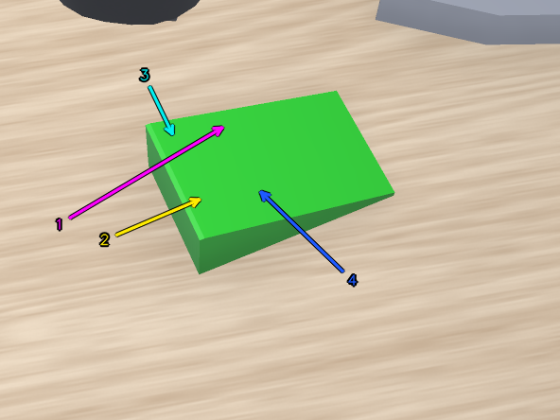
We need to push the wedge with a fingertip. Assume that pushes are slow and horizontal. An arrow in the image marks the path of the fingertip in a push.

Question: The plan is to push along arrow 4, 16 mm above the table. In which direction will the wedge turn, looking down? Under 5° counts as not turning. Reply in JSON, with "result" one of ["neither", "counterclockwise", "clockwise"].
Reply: {"result": "neither"}
